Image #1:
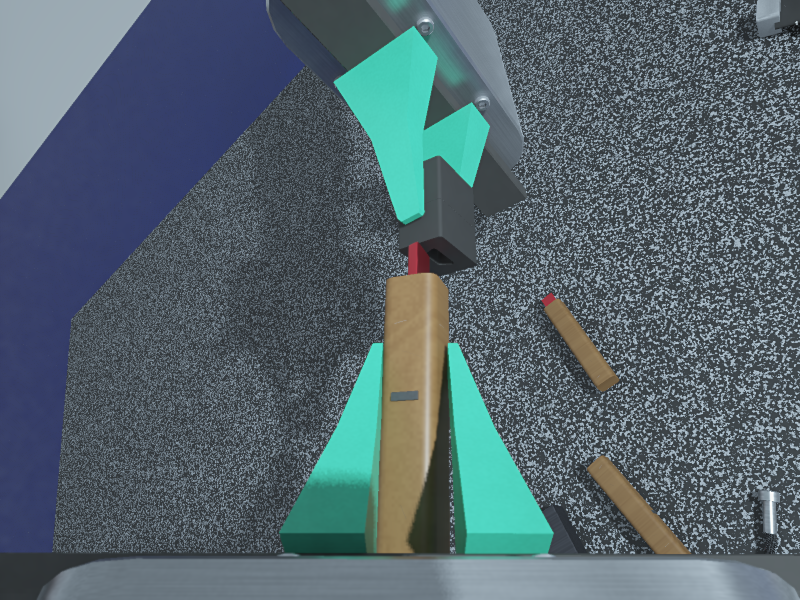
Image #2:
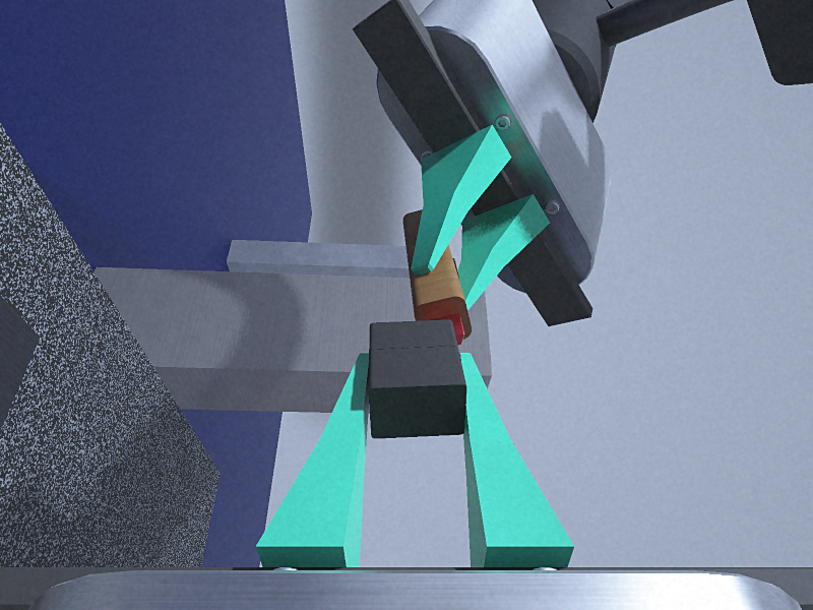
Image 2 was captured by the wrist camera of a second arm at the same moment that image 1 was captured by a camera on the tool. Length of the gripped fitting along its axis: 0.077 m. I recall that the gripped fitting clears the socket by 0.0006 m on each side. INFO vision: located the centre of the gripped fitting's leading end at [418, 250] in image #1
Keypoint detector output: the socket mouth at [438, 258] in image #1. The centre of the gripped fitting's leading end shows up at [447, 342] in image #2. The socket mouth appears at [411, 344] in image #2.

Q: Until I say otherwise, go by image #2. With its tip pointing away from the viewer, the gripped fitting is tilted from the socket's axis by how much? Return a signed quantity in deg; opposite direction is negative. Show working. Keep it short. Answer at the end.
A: Tip at [447, 342]
30 mm back along its center line: [435, 286]
If it were straight, that would be at [436, 284]
The difference has a component of 2.3 px away from the viewer
At about 3.12 px/mm, that's 2.3 / 3.12 = 0.7 mm
Its back end leans asin(0.7 / 30) = 1° that way, so its tip points toward the viewer
Final answer: -1

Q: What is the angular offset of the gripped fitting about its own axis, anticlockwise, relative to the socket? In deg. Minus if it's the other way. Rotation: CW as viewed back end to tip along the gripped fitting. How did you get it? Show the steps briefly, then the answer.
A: Across its tip, its midline runs from [429, 347] to [465, 338]
Matched to the socket, that would run from [428, 343] to [466, 341]
So it's rolled about 13° clockwise
Final answer: -13

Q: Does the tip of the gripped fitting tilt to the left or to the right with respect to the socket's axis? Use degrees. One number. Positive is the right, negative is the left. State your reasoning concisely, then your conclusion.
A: Tip at [447, 342]
30 mm back along its center line: [435, 286]
If it were straight, that would be at [436, 284]
The difference has a component of 0.5 px to the left
At about 3.54 px/mm, that's 0.5 / 3.54 = 0.1 mm
Its back end leans asin(0.1 / 30) = 0° that way
Final answer: 0

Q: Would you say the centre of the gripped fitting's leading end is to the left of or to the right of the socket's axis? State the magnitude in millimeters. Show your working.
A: Tip at [447, 342], socket at [411, 344]
Gap along the axis ≈ 1.4 mm
Pushed straight in, it lands at [448, 345]
Its miss has a component of 36.0 px to the right
Scale that way ≈ 4.26 px/mm
Offset = 36.0 / 4.26 = 8.5 mm
Final answer: right, 8.5 mm

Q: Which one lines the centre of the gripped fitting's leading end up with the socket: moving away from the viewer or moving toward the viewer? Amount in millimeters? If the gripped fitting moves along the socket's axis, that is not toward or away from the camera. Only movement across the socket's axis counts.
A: toward, 1.7 mm

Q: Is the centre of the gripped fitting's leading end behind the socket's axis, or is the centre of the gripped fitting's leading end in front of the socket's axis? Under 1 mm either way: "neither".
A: behind
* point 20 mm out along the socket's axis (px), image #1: [440, 330]
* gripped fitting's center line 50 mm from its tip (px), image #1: [414, 458]
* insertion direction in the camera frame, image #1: [0.00, -0.92, 0.39]
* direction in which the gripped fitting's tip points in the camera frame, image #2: [0.06, 0.48, -0.88]
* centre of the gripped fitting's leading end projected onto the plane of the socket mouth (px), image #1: [418, 245]

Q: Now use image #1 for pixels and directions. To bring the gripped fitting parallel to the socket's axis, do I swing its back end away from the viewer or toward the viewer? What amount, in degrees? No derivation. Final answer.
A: toward, 1°
